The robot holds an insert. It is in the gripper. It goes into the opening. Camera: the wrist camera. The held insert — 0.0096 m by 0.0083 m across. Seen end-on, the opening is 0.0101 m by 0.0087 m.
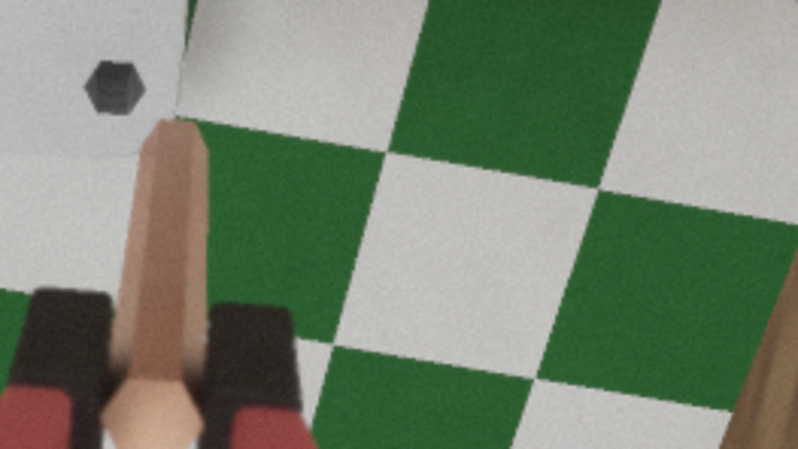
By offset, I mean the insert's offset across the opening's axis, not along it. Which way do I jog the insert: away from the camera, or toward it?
toward
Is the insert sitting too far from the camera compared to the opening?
Yes
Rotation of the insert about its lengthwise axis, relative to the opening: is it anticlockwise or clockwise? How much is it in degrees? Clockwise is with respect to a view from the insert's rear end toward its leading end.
0°
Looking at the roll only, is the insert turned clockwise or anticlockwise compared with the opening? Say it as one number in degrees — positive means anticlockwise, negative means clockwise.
0
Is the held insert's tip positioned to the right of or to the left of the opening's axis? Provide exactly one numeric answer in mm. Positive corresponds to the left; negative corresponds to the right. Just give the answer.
-8.1
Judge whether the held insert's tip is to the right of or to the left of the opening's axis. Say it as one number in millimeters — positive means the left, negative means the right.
-8.1
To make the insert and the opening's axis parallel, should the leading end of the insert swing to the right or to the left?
Left
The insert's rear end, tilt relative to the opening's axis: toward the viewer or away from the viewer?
Toward
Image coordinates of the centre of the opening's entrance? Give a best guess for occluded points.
[114, 88]
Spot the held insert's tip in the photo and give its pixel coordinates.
[174, 148]
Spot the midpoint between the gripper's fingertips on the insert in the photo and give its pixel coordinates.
[155, 374]
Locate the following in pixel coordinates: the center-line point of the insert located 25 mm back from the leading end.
[170, 202]
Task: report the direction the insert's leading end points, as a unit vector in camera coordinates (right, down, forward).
[0.11, -0.35, 0.93]
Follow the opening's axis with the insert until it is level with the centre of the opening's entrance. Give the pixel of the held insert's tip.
[166, 90]
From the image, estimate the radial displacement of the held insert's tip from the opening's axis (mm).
8.2
